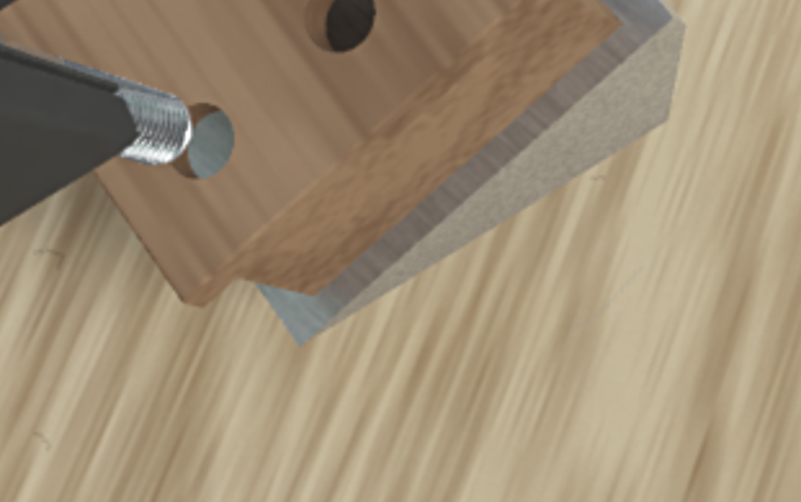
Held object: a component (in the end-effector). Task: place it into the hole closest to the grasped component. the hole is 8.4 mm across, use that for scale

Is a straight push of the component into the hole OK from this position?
Yes. It's lined up and straight, so guide it straight in.

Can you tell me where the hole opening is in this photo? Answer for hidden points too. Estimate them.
[199, 141]

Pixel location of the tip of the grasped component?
[160, 129]

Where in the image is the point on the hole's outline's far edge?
[167, 131]

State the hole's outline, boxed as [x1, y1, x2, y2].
[165, 103, 234, 179]

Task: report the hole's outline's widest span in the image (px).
77

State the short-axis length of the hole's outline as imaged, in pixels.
67

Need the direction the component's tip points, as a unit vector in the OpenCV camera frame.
[0.41, 0.20, 0.89]

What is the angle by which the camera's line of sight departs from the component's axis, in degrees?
29

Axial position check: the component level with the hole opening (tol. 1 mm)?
No

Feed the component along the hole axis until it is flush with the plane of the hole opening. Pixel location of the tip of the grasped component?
[199, 142]
